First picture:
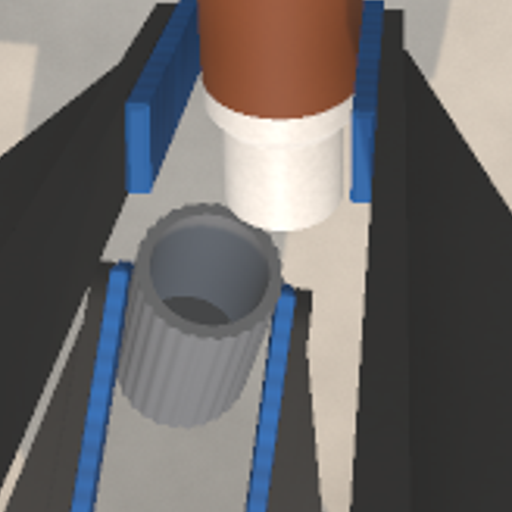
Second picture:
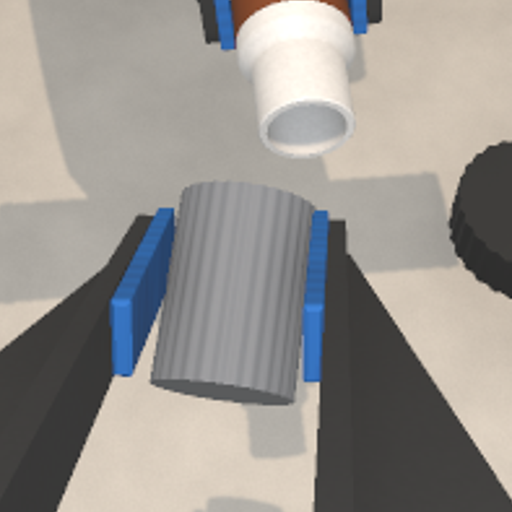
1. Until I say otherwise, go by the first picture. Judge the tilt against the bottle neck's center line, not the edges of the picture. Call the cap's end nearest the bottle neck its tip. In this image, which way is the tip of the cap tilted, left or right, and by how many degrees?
Right, 11 degrees
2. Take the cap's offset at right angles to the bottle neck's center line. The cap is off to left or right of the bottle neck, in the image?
Left
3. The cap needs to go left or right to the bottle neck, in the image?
Right
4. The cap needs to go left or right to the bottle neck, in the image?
Right
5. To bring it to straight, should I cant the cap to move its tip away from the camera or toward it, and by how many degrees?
Tip away from the camera, 19°
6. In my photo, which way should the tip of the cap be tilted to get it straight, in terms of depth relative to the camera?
Away from the camera
